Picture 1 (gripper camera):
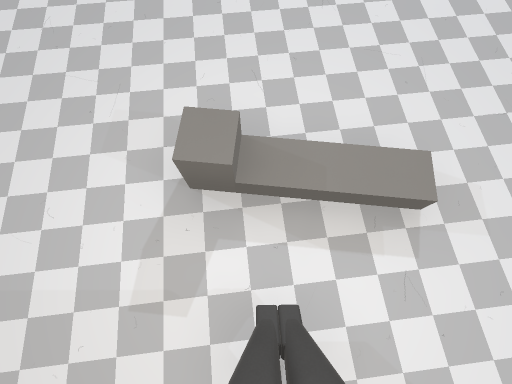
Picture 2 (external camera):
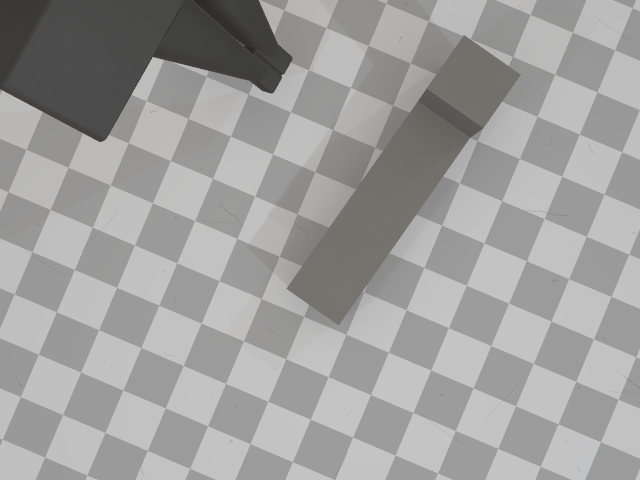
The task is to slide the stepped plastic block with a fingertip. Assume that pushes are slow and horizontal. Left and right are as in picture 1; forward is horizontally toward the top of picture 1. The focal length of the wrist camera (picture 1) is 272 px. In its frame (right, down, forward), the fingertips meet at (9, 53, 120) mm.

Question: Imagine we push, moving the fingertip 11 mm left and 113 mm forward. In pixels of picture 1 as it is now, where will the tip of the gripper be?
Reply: (253, 101)

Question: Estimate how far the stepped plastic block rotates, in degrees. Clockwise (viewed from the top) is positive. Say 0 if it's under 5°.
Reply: 39
